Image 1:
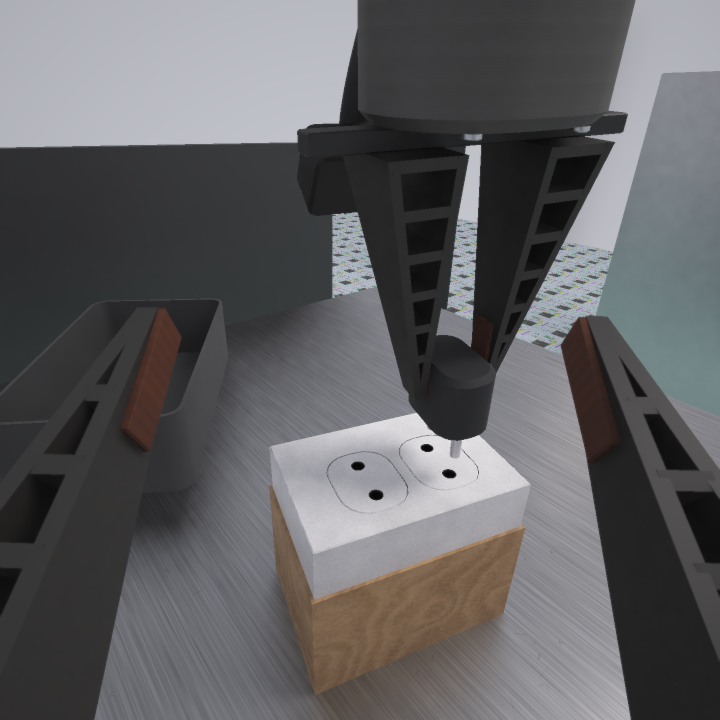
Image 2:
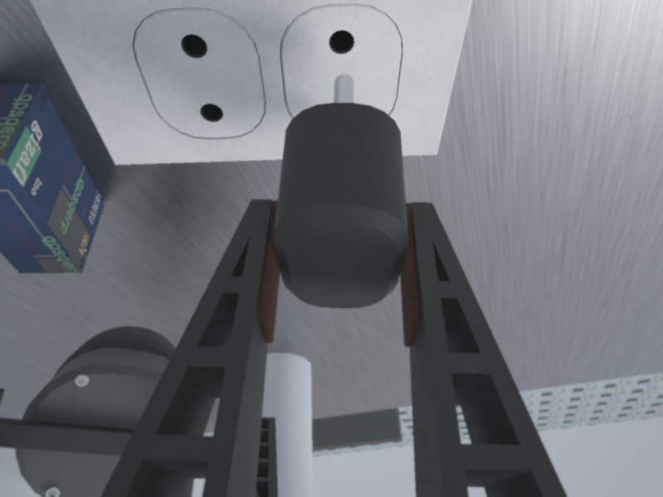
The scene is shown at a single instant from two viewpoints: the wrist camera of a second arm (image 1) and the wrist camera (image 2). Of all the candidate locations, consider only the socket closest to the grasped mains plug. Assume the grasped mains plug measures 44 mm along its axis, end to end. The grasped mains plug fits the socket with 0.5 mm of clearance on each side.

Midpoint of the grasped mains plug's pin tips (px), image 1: [442, 441]
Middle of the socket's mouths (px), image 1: [437, 460]
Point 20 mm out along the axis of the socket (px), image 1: [442, 423]
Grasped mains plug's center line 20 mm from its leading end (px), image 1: [446, 404]
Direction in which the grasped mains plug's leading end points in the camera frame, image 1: [0.01, 0.84, 0.54]
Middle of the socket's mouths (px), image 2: [341, 77]
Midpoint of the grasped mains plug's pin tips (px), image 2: [343, 113]
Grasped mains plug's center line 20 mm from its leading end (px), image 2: [342, 177]
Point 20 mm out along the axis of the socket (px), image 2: [345, 130]
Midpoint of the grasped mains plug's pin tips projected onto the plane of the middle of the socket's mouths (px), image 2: [341, 84]
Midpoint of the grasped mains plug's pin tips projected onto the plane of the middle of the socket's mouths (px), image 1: [439, 462]
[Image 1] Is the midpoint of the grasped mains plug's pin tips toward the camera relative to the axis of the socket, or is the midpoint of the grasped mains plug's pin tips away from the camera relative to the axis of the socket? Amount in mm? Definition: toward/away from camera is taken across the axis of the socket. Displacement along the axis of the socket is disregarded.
Toward, 1 mm
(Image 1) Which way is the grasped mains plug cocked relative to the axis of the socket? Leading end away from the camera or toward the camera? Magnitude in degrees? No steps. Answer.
Away, 6°
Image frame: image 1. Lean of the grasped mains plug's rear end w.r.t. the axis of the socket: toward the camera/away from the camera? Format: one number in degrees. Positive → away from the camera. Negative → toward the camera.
-6
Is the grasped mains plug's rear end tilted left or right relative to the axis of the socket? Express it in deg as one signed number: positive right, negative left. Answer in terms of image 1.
-1
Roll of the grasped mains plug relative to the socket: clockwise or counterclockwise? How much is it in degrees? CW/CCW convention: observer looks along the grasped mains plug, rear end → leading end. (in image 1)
0°
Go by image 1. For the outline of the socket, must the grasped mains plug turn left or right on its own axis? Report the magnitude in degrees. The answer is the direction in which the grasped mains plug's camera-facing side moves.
0°
